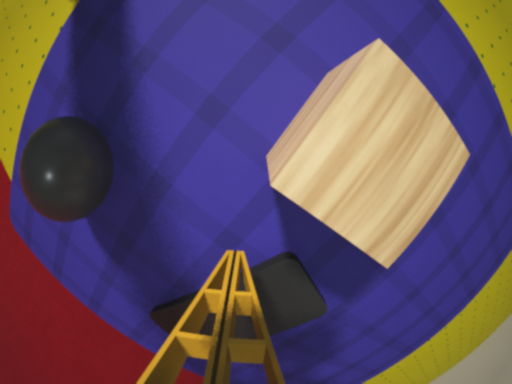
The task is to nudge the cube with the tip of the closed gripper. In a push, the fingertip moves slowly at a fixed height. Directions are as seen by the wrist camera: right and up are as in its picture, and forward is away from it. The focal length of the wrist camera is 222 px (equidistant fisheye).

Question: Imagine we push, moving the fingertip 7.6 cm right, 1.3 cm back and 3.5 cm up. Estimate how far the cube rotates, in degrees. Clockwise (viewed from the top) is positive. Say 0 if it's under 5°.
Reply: -45

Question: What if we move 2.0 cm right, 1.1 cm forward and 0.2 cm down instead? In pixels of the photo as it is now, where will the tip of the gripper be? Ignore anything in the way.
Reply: (276, 254)

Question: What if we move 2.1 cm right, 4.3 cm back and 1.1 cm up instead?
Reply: (295, 264)

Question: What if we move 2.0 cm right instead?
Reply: (277, 257)

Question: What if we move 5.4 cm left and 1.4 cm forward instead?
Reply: (147, 245)

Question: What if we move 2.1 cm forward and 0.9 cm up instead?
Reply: (238, 232)

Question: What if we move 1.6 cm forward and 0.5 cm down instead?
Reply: (238, 257)
